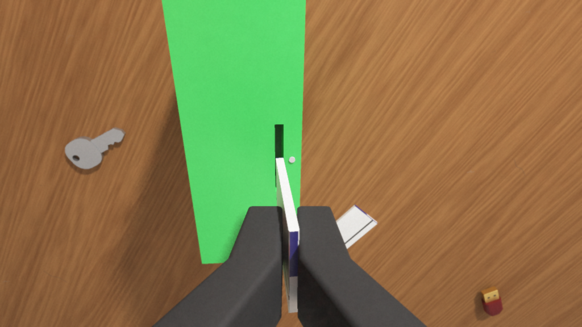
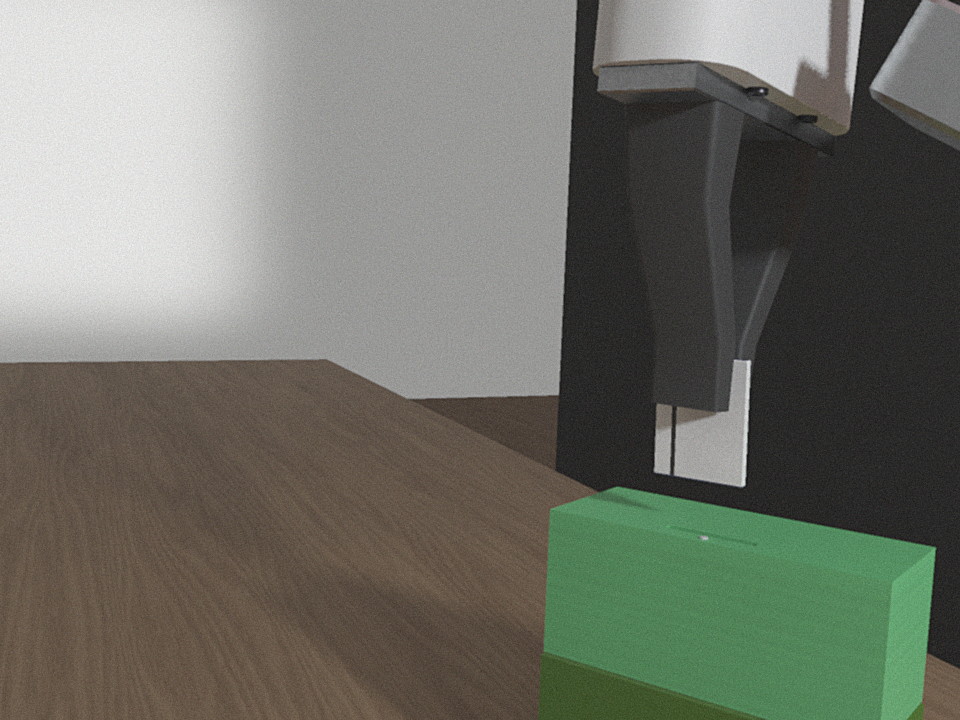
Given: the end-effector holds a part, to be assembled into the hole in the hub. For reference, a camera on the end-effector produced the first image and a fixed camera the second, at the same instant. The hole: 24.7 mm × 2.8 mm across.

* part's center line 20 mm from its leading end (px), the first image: (287, 237)

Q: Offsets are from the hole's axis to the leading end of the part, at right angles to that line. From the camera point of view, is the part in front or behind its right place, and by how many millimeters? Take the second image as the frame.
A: Behind, 2.2 mm
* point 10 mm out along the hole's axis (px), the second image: (713, 496)

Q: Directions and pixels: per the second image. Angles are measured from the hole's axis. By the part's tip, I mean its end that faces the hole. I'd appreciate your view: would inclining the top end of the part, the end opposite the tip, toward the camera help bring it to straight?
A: No

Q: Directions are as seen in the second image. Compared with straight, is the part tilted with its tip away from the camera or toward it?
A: It's tilted with its tip away from the camera.
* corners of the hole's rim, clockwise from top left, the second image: (664, 527), (669, 524), (759, 543), (754, 545)
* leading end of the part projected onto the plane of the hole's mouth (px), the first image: (277, 171)
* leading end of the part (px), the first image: (279, 193)
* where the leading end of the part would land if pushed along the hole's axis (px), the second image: (695, 531)

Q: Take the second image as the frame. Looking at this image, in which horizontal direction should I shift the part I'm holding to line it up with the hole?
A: To the right.
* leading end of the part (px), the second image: (698, 480)
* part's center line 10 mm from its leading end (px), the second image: (700, 441)
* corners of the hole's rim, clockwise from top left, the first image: (274, 124), (283, 124), (283, 191), (275, 191)

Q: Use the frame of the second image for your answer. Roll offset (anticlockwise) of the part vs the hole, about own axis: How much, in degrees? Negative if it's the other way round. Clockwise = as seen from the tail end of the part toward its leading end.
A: 0
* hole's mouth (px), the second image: (710, 535)
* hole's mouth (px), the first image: (279, 159)
